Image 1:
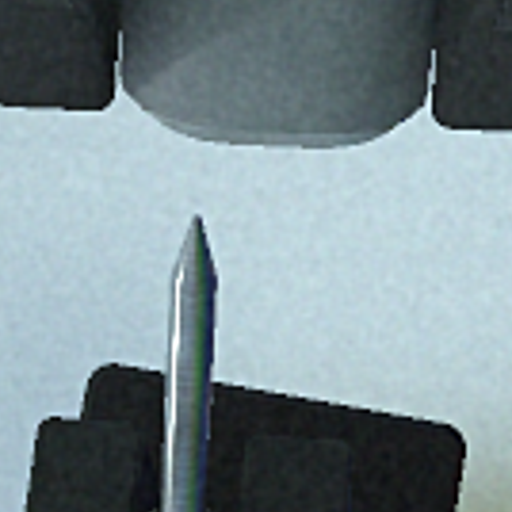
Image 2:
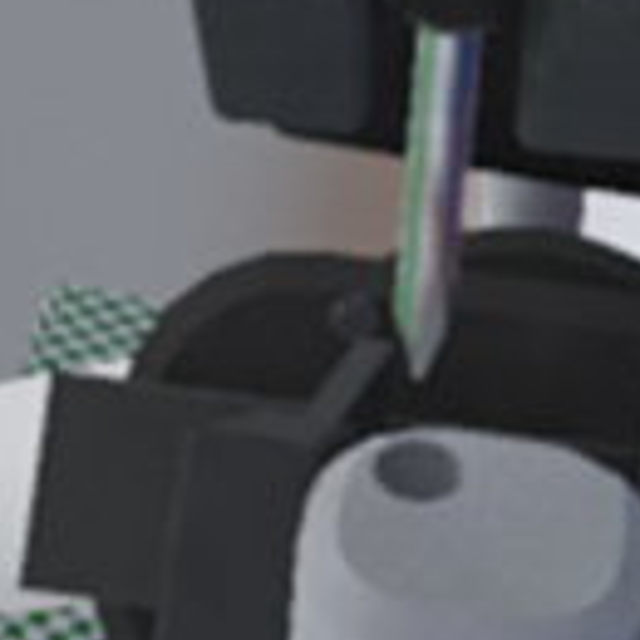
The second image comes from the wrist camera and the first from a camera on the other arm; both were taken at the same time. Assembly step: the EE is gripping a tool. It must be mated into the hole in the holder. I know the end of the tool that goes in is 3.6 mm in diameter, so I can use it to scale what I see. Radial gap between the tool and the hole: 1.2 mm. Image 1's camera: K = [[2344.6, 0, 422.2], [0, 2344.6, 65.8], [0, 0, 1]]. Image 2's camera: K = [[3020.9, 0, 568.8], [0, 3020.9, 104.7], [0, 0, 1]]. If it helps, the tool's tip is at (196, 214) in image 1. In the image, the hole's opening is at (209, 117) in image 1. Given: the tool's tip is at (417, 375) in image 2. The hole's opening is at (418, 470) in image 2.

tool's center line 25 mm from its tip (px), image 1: (183, 490)
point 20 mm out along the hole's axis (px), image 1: (199, 350)
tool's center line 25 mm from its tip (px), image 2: (448, 52)
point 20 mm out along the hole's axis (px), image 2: (443, 228)
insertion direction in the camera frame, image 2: [-0.11, 0.81, 0.58]
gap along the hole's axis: 8.5 mm
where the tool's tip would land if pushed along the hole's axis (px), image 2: (407, 474)
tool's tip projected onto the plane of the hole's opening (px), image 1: (201, 113)

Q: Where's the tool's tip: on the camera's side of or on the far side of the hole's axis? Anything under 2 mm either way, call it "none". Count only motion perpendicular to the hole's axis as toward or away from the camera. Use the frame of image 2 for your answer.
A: none

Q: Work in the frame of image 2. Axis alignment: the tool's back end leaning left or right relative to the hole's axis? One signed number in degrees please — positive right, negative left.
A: 0

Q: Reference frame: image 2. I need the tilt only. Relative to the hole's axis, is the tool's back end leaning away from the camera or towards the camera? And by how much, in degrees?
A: 0 degrees
